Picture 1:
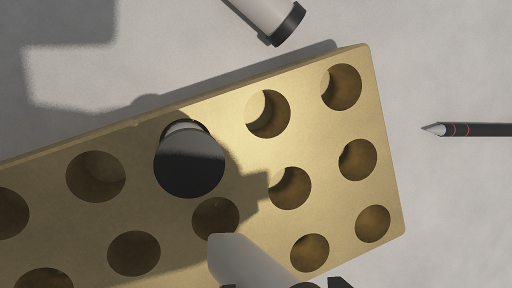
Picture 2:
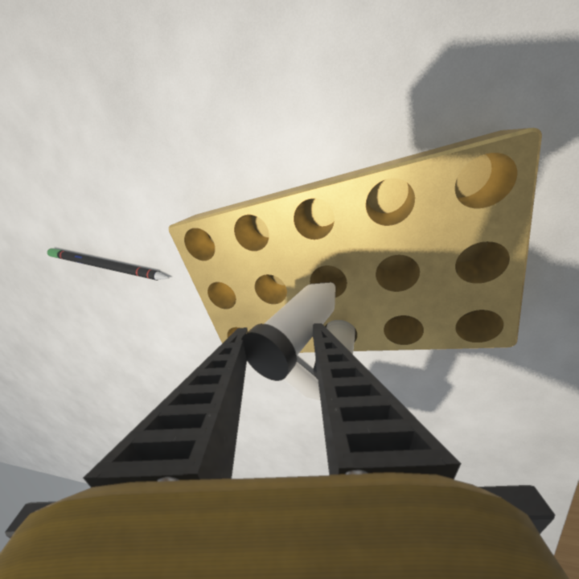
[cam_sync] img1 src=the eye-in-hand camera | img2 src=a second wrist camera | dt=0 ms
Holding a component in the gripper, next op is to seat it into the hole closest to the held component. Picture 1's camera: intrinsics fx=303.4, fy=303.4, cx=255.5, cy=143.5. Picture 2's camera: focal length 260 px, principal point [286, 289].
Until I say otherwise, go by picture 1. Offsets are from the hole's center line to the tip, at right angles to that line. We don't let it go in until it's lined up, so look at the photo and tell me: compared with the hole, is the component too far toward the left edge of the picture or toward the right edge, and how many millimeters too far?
Toward the left edge, 4 mm
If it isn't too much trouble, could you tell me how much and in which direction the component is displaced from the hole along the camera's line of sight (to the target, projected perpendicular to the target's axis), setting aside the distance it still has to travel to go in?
3 mm away from the camera
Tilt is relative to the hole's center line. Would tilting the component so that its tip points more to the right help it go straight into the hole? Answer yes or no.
yes
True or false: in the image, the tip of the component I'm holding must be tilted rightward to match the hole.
True
